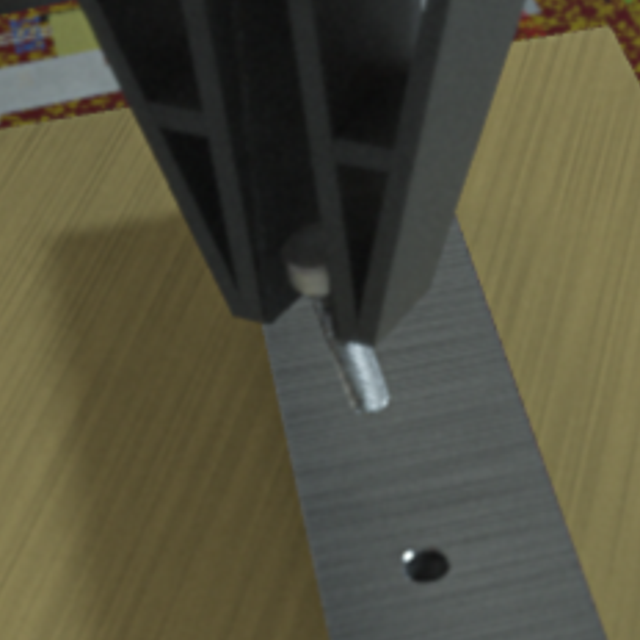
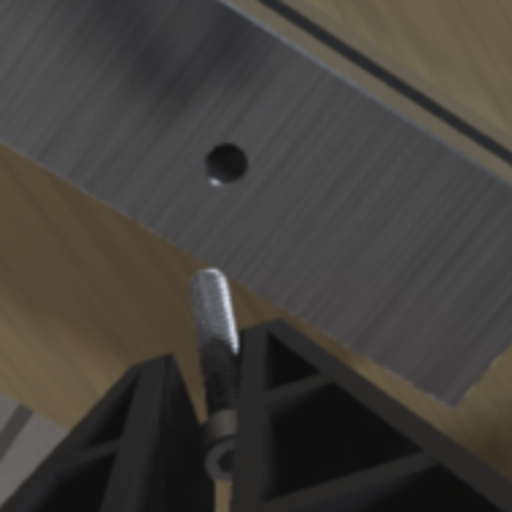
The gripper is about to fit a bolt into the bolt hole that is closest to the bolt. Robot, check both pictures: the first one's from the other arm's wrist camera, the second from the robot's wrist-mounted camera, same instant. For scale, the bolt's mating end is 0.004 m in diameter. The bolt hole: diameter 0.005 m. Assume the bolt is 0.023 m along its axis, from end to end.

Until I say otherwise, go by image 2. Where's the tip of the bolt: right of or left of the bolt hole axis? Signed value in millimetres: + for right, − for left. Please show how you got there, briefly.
Tip at (207, 283), bolt hole at (226, 164)
Gap along the axis ≈ 23.6 mm
Pushed straight in, it lands at (197, 176)
Its miss has a component of 30.3 px left
Scale that way ≈ 8.63 px/mm
Offset = 30.3 / 8.63 = 3.5 mm
Final answer: -3.5
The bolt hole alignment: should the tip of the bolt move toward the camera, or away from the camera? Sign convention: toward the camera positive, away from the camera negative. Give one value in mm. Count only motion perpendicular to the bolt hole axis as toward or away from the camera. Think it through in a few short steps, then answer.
Image 2: tip at (207, 283), bolt hole at (226, 164)
Image 1: tip at (369, 398), bolt hole at (426, 564)
Let g be the gap along the axis, d the offset away from image 2's camera, and s the offset to the right in image 2
s ≈ -3.5 mm
In image 2 it looks 11.5 mm out along the axis: 0.45 g + 0.89 d + 0.02 s = 11.5
In image 1 it looks 17.4 mm out along the axis: 0.68 g - 0.53 d - 0.5 s = 17.4
Solving: g = 23.8 mm, d = 1.0 mm
Final answer: 1.0
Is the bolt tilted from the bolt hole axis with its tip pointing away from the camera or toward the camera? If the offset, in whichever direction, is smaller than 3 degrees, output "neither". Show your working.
If it were straight, the bolt would be seen about 31° from end-on
It's seen about 43° from end-on
Its tail end leans 43 - 31 = 12° away from the camera, so its tip points toward the camera
Final answer: Toward
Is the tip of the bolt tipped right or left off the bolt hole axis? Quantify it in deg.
Left, 2 degrees
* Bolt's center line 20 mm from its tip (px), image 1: (321, 267)
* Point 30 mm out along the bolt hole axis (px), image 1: (395, 357)
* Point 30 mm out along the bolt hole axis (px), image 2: (245, 304)
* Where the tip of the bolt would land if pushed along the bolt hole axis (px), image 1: (395, 557)
